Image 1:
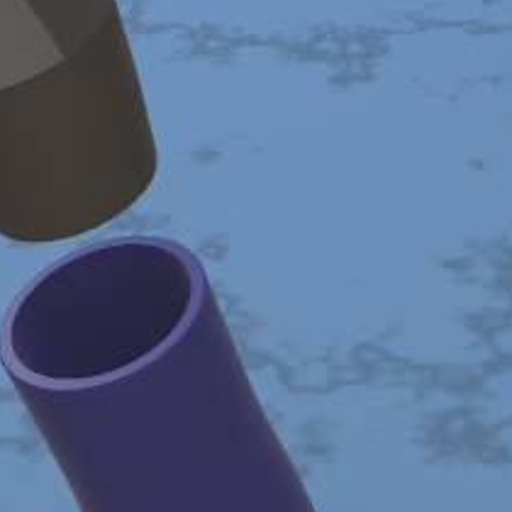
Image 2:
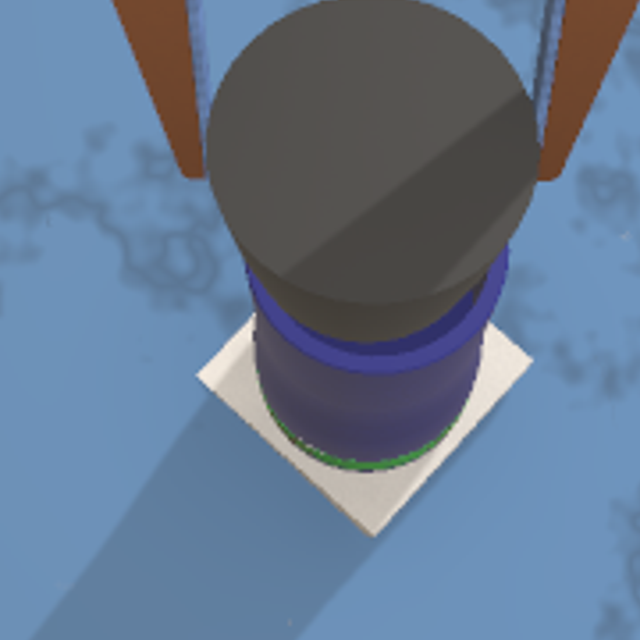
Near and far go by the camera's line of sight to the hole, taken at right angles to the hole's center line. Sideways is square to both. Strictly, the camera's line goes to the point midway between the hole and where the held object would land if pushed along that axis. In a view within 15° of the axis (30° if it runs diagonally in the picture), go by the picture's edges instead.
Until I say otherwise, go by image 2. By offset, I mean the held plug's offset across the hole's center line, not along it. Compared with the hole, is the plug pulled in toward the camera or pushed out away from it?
Pulled in

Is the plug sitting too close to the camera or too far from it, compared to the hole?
Too close

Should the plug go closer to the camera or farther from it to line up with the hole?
Farther

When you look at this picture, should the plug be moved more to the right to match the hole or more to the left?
right
